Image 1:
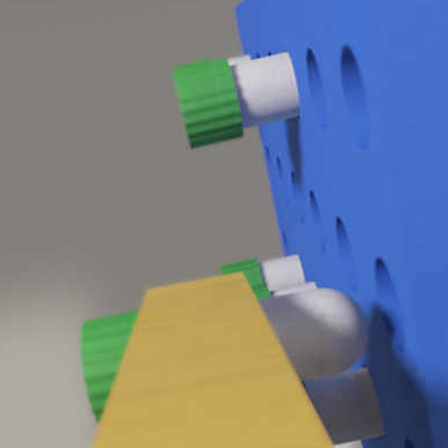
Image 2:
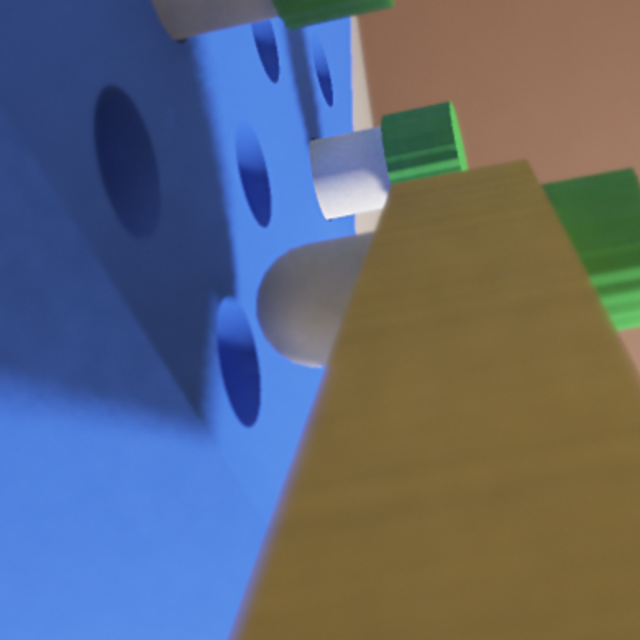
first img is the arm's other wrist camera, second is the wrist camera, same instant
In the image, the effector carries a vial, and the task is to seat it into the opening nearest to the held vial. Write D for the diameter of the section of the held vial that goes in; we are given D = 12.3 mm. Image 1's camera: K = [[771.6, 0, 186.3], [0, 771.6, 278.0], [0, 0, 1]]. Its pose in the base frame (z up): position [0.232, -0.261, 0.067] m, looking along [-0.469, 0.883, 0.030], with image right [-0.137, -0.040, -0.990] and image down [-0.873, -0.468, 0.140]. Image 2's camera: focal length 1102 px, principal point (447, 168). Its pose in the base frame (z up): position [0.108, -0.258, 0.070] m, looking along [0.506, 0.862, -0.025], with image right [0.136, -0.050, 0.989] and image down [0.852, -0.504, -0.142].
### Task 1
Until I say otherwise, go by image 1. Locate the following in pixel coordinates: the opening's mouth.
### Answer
(389, 304)
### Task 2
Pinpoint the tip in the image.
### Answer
(366, 324)
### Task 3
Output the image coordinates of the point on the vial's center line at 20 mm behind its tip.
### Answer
(224, 350)
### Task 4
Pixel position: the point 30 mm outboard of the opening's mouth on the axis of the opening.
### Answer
(170, 352)
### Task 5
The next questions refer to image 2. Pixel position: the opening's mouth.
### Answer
(240, 361)
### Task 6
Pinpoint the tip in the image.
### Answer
(259, 314)
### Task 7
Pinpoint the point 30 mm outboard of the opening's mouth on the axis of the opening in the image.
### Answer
(536, 302)
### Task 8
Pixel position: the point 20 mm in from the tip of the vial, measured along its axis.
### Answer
(457, 278)
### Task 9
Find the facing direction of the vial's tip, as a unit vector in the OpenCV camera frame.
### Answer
[-0.98, 0.18, 0.05]
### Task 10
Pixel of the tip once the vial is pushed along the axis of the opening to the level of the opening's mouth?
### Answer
(231, 320)
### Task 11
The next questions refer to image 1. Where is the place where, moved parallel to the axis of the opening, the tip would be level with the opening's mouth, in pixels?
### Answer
(387, 319)
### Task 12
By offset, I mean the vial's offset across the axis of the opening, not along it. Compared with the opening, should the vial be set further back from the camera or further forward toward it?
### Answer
Further forward
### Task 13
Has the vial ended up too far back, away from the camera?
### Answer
Yes
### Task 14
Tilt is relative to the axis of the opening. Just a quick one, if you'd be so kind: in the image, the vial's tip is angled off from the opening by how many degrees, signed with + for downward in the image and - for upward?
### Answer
+2°
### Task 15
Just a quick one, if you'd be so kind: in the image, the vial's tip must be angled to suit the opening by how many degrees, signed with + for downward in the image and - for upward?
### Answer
-2°
